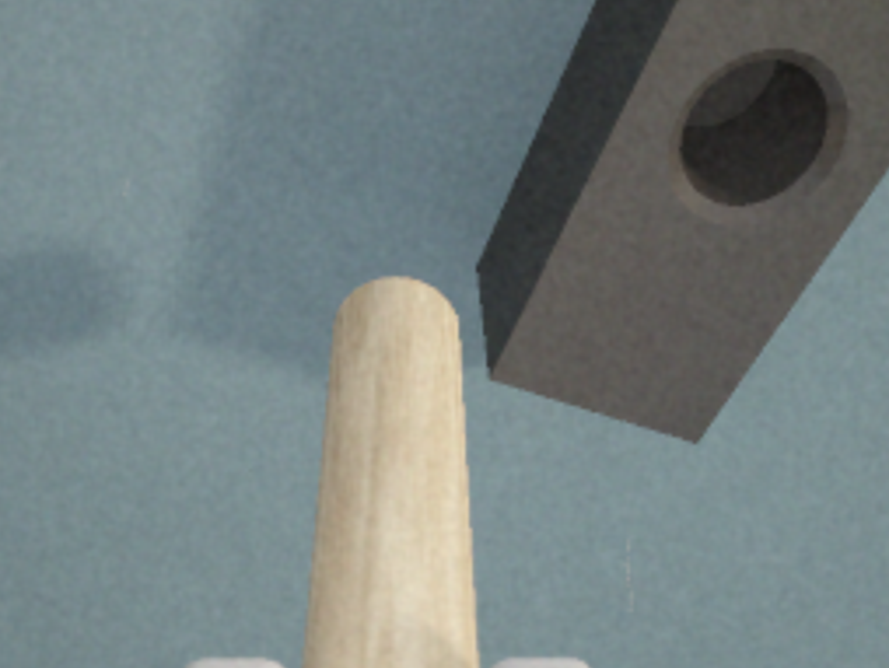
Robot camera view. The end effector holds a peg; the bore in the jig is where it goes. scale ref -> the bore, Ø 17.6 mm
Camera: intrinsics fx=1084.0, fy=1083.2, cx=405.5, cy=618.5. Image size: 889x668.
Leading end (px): (395, 334)
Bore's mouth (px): (756, 142)
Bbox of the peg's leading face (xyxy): [333, 277, 458, 387]
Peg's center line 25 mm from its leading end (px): (393, 447)
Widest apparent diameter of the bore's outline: 165 px
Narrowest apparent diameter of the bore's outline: 129 px
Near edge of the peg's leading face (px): (375, 280)
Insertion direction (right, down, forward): [-0.01, -0.73, 0.69]
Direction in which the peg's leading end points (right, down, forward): [0.00, -0.72, 0.69]
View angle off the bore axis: 28°

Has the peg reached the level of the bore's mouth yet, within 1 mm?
Yes
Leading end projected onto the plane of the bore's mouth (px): (395, 333)

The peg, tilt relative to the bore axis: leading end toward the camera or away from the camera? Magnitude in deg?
Away, 1°

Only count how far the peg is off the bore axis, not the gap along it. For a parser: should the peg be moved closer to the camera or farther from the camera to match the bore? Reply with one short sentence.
It should be moved closer to the camera.

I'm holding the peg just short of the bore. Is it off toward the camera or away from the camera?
It's off away from the camera.
